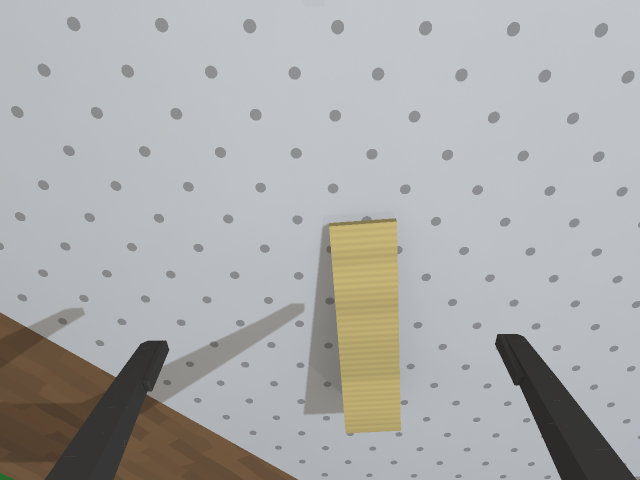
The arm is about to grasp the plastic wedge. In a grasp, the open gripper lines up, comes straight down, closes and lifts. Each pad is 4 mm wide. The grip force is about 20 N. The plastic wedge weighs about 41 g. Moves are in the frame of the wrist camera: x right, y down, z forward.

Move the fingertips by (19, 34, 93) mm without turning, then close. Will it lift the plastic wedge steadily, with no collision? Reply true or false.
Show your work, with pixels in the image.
Open fingertips: (268, 365) and (459, 361)
Their height above the table: 7 mm
Way in: clear.
The fingers overlap it by 11 mm from their tips.
Width at the pads: 28 mm
Once gripped, the pads press on it head-on.
Weight: about 41 g
Center of mass: (368, 352), 9 mm horizontally from the middle of where it's gripped
The pads can hold that.
Answer: true
